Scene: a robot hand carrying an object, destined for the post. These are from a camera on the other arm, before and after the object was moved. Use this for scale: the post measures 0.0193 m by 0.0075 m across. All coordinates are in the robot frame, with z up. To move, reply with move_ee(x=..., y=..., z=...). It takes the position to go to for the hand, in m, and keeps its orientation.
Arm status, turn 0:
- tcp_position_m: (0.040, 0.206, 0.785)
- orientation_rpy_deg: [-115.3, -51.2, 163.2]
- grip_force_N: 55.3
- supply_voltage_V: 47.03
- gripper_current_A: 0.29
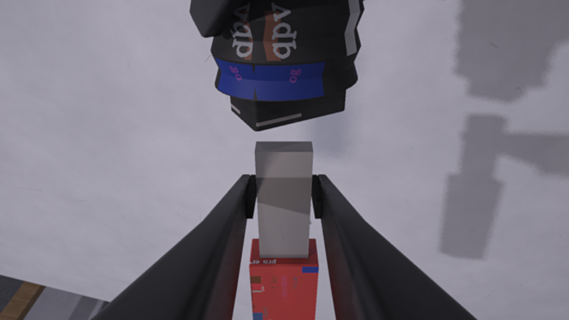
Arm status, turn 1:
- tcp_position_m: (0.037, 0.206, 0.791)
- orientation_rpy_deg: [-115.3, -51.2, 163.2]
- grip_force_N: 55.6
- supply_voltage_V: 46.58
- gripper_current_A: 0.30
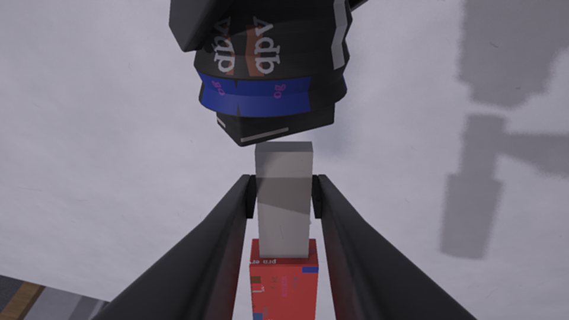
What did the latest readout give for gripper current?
0.30 A
